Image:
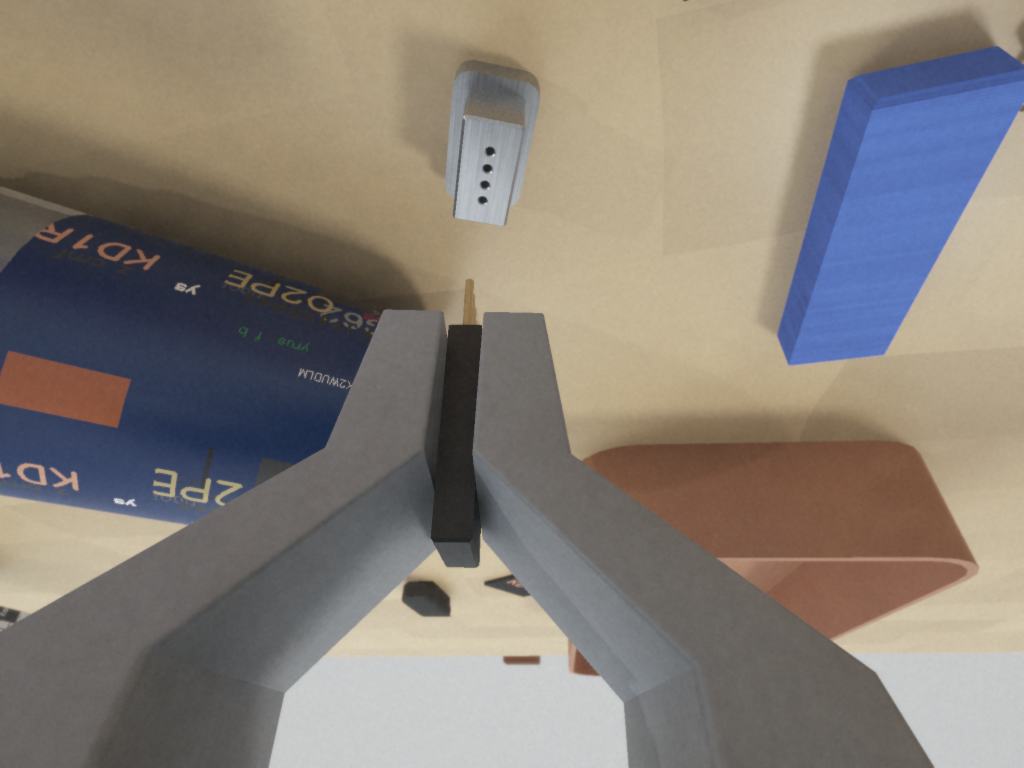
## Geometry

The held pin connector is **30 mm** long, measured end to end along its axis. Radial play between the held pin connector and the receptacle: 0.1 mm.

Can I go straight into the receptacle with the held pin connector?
Not yet. Tilt the held pin connector's back end 6° closer to the camera, pivoting on its tip. Turn it 10° clockwise, as seen from its back end. Shift the held pin connector 4.0 mm closer to the camera. Then slide it straight in.

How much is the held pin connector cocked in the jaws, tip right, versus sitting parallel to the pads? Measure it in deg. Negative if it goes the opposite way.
-1

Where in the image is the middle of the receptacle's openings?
[486, 177]

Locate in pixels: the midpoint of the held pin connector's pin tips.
[471, 302]

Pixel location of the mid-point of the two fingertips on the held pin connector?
[469, 375]

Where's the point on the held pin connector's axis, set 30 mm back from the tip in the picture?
[457, 553]

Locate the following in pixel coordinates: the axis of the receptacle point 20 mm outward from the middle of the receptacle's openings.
[477, 271]

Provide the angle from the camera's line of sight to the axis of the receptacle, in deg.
31°

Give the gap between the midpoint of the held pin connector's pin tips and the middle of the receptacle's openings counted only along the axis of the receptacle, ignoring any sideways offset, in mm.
21.3 mm

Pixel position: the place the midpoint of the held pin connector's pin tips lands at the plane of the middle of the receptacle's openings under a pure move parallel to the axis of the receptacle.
[482, 201]
